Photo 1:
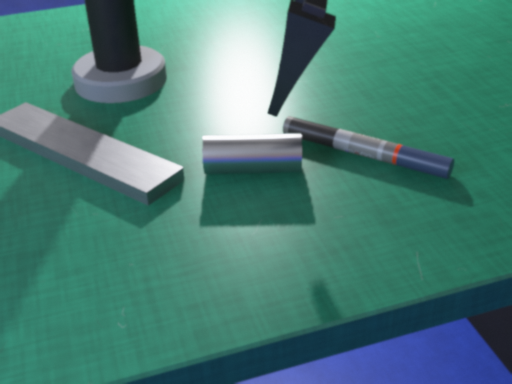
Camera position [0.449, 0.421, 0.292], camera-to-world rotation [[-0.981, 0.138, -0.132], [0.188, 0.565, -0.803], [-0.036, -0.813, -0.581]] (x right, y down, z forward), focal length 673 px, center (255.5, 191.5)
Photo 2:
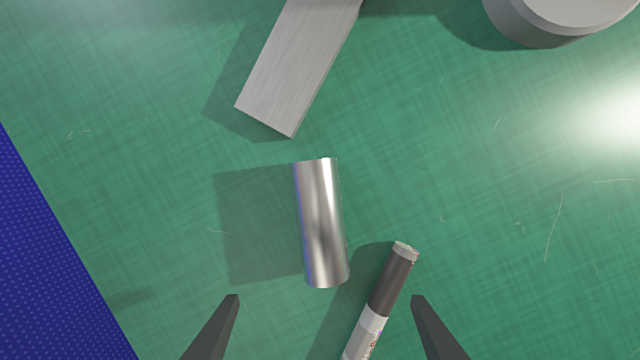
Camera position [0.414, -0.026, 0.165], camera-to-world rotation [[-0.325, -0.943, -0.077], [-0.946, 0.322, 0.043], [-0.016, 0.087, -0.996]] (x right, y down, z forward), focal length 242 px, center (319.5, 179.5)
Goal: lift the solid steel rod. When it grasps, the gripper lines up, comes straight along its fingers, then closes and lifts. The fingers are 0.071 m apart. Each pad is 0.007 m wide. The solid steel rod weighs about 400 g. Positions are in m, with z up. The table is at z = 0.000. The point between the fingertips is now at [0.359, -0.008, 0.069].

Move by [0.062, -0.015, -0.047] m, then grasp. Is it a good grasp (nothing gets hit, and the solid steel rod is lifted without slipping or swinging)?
No

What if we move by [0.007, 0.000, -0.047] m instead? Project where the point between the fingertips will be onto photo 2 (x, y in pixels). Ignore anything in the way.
[320, 242]

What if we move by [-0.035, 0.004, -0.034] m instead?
[338, 322]

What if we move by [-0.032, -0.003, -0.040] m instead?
[346, 307]

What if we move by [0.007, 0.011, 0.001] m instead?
[292, 292]

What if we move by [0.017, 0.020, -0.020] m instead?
[274, 256]

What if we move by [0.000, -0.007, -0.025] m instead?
[336, 267]

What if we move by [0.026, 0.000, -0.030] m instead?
[308, 220]
